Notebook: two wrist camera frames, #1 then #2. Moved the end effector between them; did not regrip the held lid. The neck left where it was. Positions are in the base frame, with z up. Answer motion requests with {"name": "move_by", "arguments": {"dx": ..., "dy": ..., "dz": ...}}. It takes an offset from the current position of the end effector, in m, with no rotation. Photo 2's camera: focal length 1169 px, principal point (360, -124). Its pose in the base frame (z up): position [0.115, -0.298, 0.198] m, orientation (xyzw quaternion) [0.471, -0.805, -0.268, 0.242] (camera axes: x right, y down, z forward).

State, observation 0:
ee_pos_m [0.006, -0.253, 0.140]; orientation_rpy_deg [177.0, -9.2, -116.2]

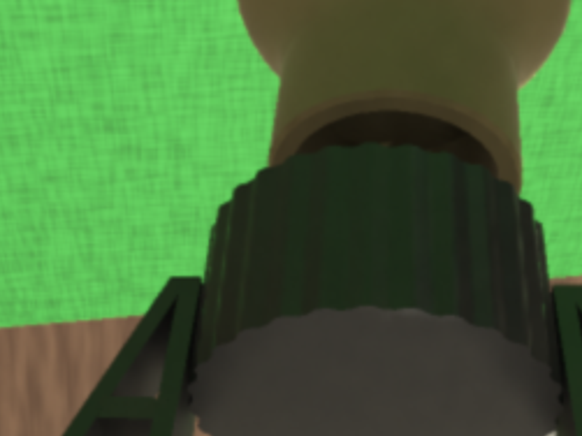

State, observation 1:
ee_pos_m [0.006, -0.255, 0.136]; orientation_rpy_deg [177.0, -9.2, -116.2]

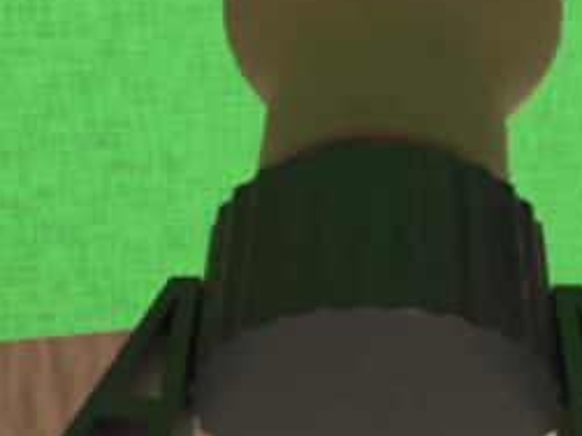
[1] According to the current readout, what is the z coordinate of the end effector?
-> 0.136

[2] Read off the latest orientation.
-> [177.0, -9.2, -116.2]

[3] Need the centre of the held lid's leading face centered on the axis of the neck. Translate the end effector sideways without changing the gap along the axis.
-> {"name": "move_by", "arguments": {"dx": -0.005, "dy": 0.002, "dz": 0.000}}

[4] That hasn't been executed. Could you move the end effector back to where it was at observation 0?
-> {"name": "move_by", "arguments": {"dx": 0.000, "dy": 0.002, "dz": 0.004}}
